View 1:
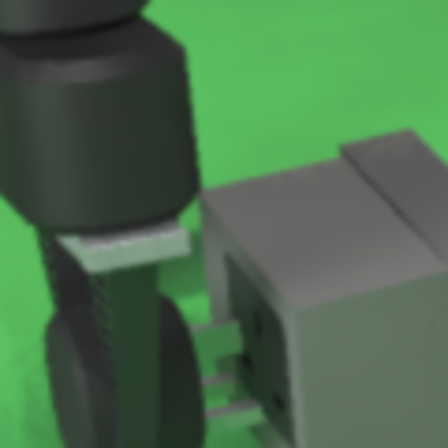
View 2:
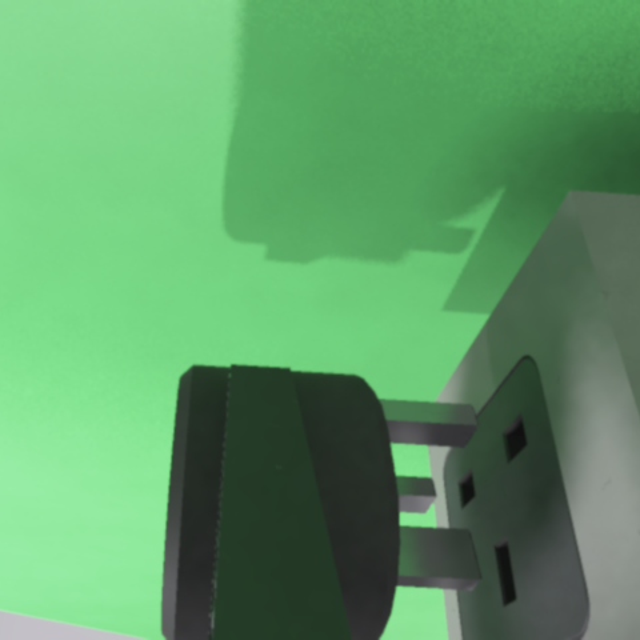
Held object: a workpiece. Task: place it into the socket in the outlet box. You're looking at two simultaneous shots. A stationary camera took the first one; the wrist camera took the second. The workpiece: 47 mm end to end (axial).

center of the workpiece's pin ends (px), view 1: (242, 361)
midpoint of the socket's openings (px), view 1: (259, 351)
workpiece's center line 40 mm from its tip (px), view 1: (91, 393)
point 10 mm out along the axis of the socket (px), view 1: (223, 360)
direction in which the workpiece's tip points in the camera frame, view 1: [0.92, -0.21, 0.34]
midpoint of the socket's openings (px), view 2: (497, 522)
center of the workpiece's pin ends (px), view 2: (462, 514)
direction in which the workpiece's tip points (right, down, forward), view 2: [1.00, 0.06, 0.02]
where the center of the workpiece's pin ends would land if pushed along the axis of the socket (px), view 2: (493, 517)
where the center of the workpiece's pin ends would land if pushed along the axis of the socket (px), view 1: (261, 356)
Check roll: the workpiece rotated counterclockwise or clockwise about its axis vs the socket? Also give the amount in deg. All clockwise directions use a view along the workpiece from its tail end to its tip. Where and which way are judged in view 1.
counterclockwise, 10°
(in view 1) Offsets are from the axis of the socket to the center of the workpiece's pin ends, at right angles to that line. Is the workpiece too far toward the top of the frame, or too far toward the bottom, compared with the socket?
Too far toward the bottom
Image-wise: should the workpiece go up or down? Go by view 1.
Up
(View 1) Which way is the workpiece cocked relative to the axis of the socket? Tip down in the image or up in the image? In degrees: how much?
down, 3°
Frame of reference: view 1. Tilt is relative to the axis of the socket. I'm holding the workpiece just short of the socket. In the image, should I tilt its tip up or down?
Up
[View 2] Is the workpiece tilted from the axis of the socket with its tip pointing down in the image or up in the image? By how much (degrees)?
up, 1°
